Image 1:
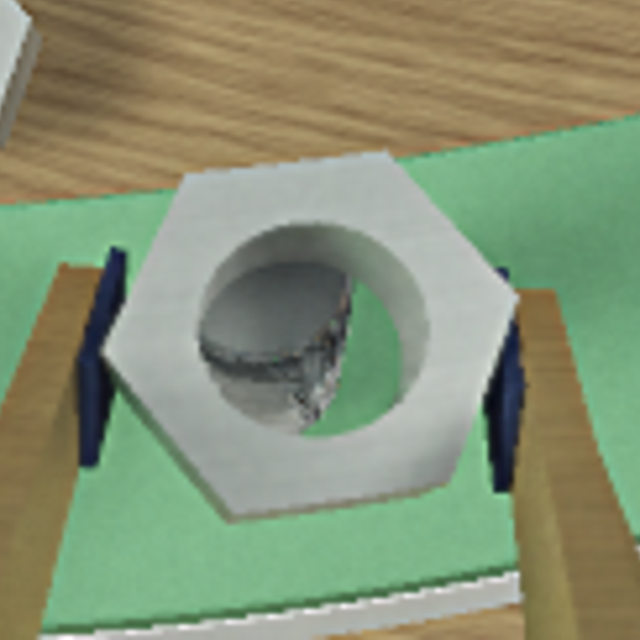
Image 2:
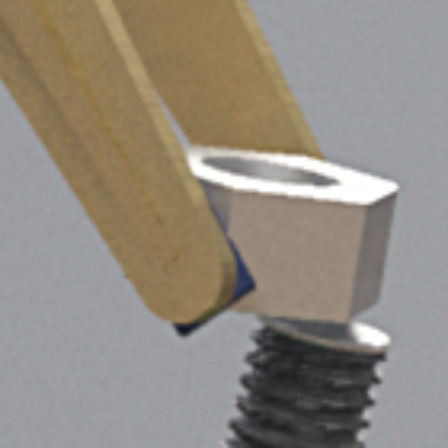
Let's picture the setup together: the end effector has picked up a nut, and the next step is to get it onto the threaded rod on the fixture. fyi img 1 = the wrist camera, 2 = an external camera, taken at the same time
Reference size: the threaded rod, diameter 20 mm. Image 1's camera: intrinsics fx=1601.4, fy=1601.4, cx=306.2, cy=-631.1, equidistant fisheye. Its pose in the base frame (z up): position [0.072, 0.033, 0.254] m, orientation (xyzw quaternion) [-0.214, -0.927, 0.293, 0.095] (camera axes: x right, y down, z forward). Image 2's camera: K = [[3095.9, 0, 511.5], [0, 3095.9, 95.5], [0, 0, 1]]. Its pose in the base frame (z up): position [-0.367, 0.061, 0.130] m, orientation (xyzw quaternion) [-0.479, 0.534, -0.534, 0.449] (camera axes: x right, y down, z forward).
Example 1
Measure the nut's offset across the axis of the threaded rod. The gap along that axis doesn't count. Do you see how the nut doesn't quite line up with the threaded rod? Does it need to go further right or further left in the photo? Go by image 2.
It needs to go further right.
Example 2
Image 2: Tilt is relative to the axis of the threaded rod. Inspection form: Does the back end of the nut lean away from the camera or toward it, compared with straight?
The back end leans 2° toward the camera.
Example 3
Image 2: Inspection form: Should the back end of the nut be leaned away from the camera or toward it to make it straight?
The back end should be leaned 2° away from the camera.
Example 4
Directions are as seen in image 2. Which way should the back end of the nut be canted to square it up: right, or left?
It should be canted right.
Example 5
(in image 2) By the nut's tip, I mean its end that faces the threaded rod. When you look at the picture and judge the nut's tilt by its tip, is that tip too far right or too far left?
The tip is too far right.
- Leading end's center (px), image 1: (297, 358)
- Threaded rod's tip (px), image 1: (257, 269)
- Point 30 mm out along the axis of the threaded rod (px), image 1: (253, 173)
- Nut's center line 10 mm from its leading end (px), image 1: (307, 341)
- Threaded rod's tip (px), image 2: (324, 324)
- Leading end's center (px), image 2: (252, 291)
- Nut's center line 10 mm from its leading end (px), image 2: (264, 221)
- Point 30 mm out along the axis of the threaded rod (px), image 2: (378, 117)
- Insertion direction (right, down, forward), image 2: [-0.25, 0.97, 0.07]
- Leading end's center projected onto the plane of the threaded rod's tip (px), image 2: (249, 305)
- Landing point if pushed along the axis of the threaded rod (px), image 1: (297, 362)
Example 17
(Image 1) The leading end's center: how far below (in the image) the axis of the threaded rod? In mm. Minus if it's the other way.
10.0
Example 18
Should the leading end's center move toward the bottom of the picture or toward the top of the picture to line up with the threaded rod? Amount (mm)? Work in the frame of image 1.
10.0 mm up
